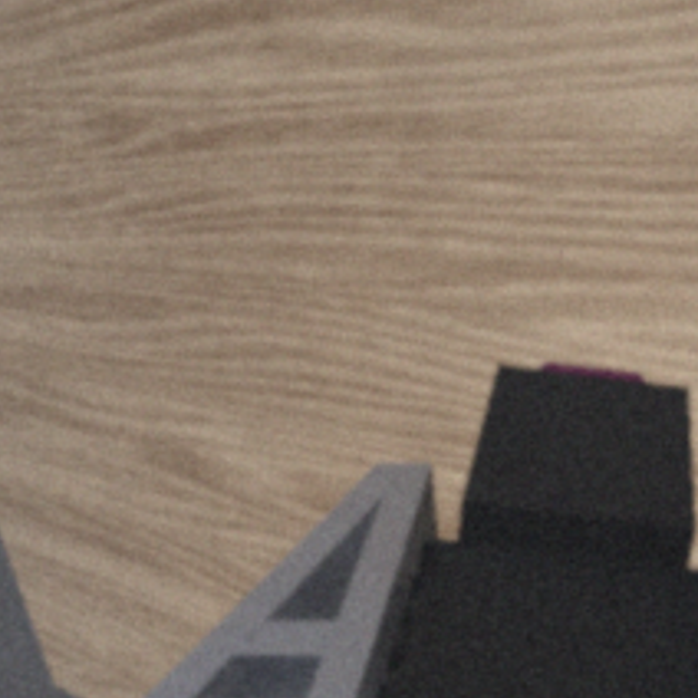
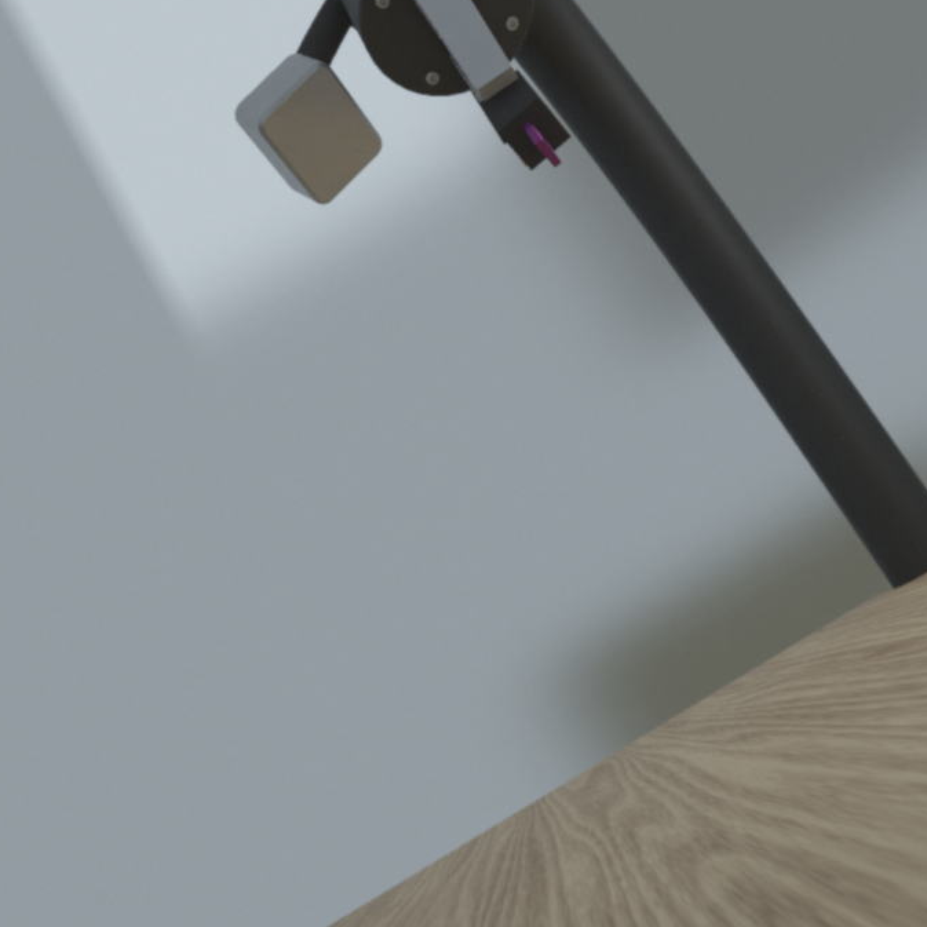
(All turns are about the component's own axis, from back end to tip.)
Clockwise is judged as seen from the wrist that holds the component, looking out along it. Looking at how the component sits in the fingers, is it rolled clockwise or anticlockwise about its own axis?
clockwise
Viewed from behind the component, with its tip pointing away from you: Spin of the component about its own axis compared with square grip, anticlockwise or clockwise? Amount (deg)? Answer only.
clockwise, 8°
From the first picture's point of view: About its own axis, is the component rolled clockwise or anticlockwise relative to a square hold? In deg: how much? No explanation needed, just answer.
clockwise, 8°
